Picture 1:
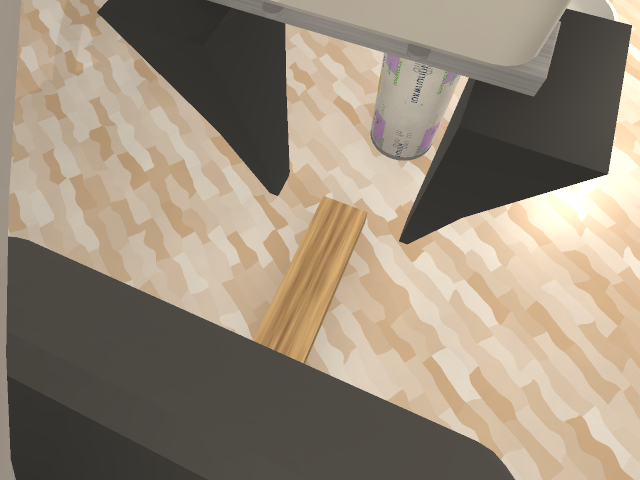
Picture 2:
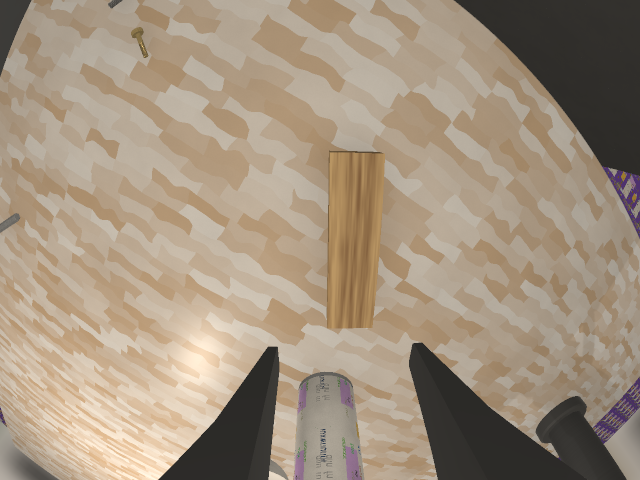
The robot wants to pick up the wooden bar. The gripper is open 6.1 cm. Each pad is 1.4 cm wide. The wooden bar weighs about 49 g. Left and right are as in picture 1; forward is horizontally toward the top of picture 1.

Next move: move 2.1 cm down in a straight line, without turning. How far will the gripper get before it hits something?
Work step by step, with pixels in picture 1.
Path of the gripper's tip: (341, 206) to (340, 224)
Height above the table: 10.5 cm to 8.4 cm
Nothing is in the way.
Answer: All the way
